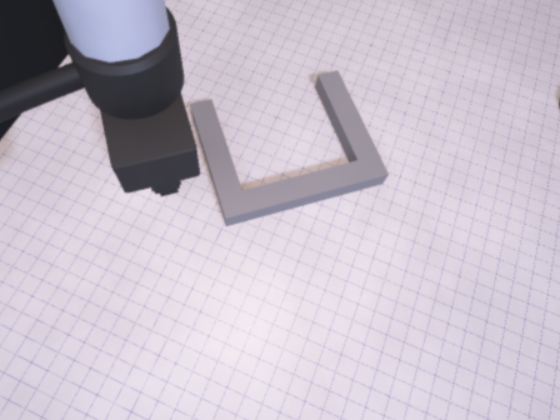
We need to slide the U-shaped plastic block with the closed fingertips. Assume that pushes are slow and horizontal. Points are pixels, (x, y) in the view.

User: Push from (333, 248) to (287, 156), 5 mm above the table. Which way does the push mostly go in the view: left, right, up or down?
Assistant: up

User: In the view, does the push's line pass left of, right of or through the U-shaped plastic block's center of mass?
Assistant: Through it

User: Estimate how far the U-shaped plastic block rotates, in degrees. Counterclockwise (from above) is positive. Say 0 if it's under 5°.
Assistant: 0
